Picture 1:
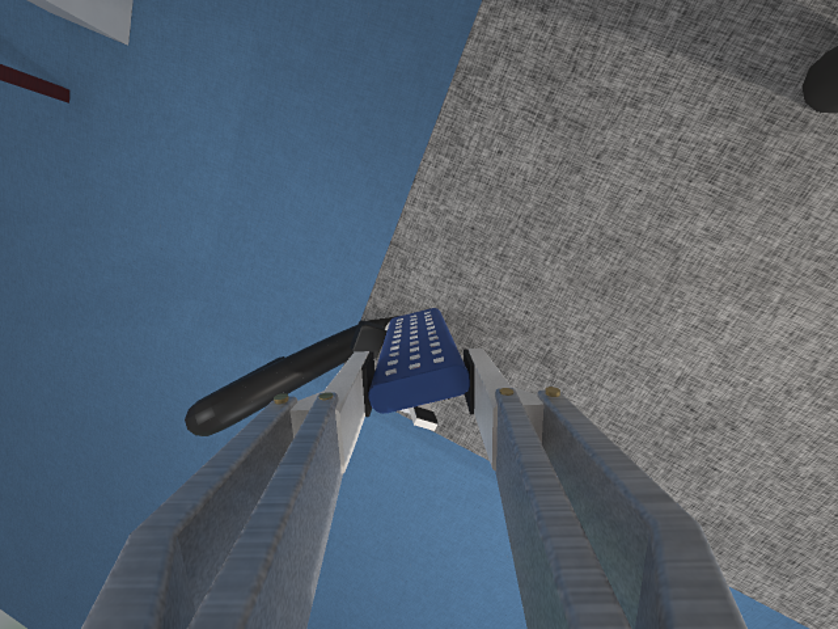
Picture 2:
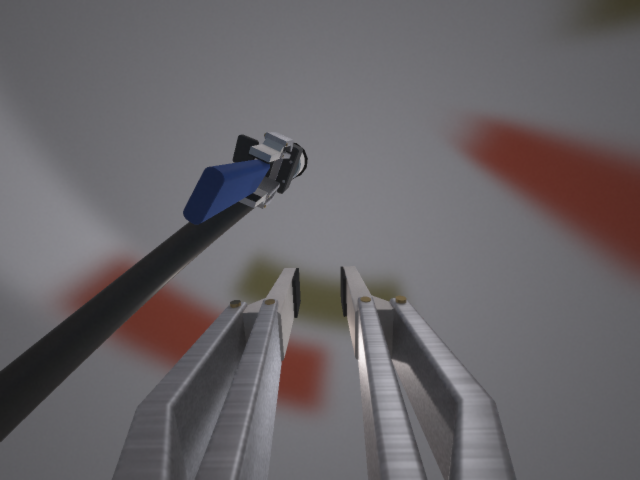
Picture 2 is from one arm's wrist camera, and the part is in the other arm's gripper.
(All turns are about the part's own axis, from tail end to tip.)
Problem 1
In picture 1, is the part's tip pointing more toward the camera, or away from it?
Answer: Away

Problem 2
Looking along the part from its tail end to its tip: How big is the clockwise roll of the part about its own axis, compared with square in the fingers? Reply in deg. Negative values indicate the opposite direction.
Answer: -12

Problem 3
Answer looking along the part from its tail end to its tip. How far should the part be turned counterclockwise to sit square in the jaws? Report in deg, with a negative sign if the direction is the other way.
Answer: -12

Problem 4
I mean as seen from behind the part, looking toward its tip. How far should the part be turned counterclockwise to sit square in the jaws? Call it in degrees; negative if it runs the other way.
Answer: -12
